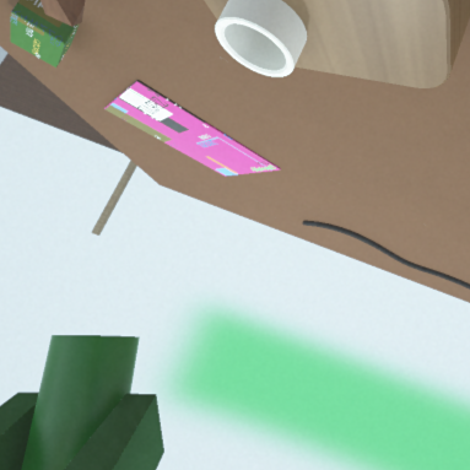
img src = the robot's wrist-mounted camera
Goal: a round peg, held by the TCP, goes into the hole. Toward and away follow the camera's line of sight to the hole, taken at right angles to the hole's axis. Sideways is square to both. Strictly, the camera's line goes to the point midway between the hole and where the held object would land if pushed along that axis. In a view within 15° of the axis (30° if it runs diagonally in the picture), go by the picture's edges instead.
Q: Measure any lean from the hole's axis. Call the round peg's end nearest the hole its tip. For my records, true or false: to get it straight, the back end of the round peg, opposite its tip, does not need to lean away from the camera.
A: False
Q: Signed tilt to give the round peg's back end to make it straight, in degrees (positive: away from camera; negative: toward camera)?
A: +11°
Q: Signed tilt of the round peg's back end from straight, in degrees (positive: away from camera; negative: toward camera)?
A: -11°
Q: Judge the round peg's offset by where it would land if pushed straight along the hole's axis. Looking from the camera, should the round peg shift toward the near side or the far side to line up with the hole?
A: Near side
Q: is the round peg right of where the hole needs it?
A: no
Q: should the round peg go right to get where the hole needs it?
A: yes
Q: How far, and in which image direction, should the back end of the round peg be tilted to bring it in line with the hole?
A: 16° to the left
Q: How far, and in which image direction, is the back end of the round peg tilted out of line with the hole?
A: 16° to the right
